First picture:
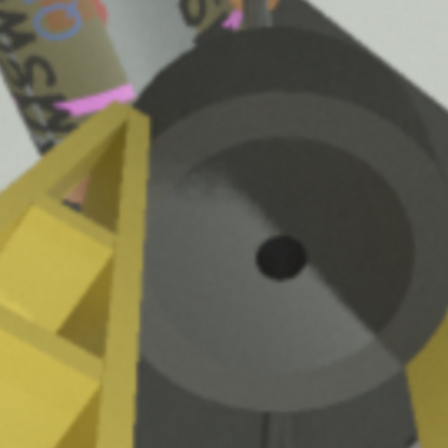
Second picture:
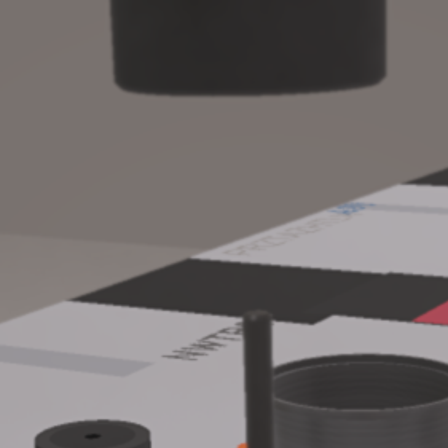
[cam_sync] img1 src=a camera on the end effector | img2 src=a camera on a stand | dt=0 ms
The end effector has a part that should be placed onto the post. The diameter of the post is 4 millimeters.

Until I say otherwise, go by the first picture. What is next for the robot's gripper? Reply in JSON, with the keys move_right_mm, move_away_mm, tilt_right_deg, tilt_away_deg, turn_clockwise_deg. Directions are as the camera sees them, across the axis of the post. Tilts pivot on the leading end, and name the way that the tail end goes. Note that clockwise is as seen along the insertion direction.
{"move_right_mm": 0.0, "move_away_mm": 0.0, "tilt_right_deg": 0, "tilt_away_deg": 0, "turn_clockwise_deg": 0}
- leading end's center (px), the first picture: (272, 172)
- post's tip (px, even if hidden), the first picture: (261, 66)
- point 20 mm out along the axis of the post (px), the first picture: (268, 133)
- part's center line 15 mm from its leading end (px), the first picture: (279, 244)
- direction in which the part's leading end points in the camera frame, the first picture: [0.00, -0.29, 0.96]
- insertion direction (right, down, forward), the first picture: [0.00, -0.29, 0.96]
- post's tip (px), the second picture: (256, 312)
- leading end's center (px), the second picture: (250, 84)
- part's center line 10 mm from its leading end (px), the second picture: (248, 3)
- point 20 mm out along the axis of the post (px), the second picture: (252, 162)
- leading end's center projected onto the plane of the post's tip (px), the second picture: (256, 312)
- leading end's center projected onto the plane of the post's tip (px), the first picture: (261, 66)
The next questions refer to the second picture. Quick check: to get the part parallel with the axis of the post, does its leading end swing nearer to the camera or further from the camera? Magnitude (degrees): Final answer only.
0 degrees
